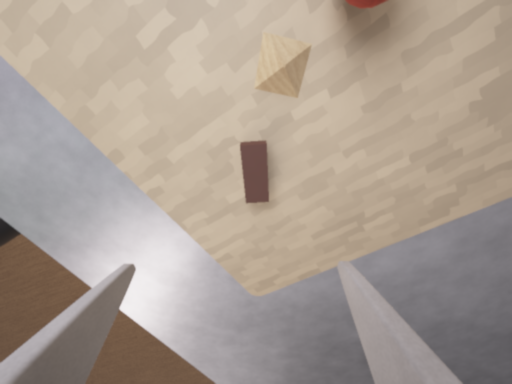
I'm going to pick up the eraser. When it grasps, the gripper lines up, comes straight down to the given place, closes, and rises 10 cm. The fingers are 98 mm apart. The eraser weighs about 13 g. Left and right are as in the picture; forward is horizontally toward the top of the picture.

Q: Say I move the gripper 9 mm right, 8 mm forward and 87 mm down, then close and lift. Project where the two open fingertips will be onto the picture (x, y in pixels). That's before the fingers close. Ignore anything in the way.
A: (197, 176) and (311, 175)

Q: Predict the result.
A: The fingers miss it, and close on air.

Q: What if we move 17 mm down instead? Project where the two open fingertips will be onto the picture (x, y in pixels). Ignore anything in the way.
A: (151, 241) and (326, 239)

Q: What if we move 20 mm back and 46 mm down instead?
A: (176, 234) and (308, 232)

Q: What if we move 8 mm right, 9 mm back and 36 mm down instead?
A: (180, 231) and (327, 229)

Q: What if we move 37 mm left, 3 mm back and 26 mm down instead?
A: (98, 235) and (260, 233)

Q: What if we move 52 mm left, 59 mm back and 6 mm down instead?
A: (88, 321) and (237, 319)

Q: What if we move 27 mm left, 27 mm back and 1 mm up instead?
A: (98, 301) and (278, 299)

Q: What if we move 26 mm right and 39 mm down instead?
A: (206, 217) and (355, 216)

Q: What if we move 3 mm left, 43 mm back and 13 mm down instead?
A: (161, 296) and (312, 294)
